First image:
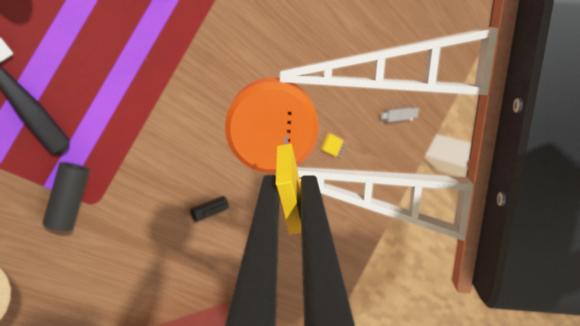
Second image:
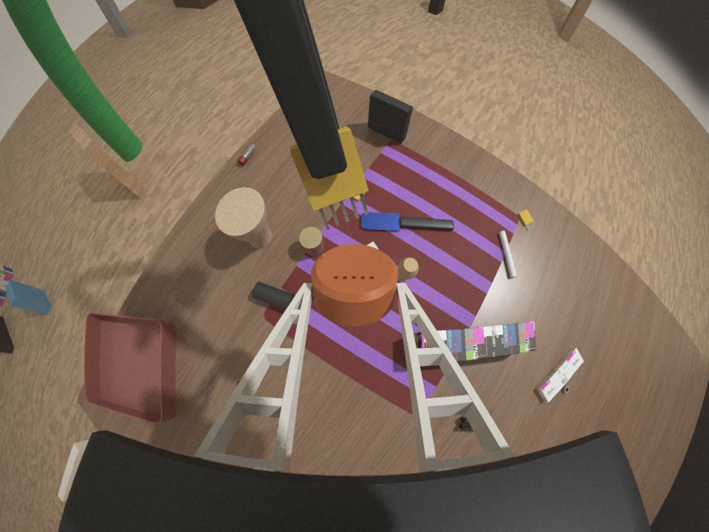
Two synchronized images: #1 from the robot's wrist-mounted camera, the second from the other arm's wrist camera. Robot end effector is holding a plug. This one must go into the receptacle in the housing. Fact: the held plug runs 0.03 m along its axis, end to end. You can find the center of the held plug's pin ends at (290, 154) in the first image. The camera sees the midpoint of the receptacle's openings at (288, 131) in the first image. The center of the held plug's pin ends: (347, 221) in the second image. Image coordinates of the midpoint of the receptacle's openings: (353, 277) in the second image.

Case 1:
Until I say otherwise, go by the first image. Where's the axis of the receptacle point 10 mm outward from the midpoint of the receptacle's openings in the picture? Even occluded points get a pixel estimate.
(288, 138)
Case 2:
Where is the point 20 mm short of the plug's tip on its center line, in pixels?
(290, 188)
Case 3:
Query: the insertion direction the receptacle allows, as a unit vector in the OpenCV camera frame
[-0.01, -0.28, 0.96]
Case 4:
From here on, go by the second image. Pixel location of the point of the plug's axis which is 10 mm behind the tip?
(339, 195)
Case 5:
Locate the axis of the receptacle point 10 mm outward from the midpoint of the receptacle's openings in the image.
(353, 257)
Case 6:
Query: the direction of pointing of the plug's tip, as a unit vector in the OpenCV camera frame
[0.27, 0.74, 0.62]
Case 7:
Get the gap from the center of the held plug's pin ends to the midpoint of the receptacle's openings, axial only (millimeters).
25.6
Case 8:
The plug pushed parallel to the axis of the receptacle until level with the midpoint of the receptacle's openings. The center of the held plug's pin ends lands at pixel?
(348, 277)
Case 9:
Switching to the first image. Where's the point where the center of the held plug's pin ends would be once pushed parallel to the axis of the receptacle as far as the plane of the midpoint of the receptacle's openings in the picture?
(289, 136)
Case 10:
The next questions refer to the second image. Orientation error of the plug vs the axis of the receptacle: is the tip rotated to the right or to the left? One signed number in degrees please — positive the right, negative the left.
15.4
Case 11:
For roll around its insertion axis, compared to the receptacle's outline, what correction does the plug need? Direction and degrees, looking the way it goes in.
Clockwise 14.3°
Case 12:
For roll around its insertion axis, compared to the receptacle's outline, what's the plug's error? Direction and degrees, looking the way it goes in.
Counterclockwise 14.3°
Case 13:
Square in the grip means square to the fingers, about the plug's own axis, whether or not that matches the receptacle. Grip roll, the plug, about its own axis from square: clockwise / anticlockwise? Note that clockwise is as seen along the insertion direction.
anticlockwise
